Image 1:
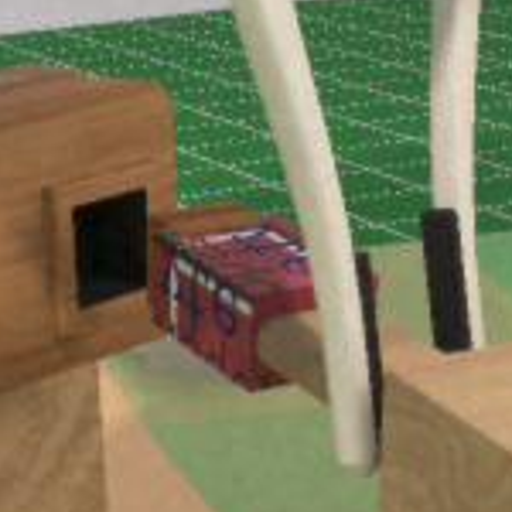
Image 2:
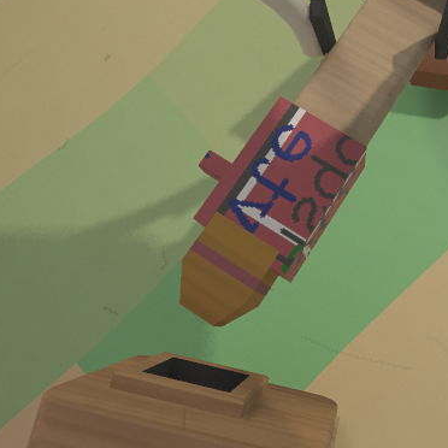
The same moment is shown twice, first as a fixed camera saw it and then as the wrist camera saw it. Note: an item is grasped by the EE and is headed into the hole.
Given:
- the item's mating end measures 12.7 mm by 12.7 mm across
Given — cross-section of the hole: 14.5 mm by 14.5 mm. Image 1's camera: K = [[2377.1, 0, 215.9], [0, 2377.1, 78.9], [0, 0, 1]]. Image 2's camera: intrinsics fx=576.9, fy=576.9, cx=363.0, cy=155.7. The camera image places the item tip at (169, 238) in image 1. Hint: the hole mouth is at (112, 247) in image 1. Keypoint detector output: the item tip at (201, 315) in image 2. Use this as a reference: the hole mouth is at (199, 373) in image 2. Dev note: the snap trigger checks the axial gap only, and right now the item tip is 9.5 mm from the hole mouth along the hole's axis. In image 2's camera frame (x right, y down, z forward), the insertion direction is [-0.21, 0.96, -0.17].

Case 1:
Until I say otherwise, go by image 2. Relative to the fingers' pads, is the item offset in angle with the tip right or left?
left

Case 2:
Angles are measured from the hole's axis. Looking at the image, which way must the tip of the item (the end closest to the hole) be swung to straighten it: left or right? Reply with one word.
right

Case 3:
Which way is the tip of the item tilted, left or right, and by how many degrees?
Left, 20 degrees

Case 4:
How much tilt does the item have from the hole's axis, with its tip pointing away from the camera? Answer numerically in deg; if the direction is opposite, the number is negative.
-3

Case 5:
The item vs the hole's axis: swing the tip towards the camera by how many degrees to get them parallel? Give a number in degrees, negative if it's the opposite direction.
-3

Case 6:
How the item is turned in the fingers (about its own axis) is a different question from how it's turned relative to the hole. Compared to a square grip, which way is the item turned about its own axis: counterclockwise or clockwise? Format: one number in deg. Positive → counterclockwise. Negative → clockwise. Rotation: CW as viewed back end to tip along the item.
4

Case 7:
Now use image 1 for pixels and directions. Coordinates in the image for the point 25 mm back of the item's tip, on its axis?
(260, 297)

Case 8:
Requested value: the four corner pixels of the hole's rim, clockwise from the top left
(71, 207), (145, 186), (151, 287), (78, 310)

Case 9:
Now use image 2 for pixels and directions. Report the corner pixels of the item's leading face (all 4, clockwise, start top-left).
(179, 304), (190, 306), (221, 327), (212, 326)

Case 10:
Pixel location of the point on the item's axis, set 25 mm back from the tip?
(284, 192)

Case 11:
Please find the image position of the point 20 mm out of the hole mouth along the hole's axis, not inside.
(229, 255)

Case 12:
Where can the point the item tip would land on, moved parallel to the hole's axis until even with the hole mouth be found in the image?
(186, 373)

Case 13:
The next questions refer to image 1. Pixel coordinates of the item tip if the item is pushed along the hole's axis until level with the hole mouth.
(119, 230)
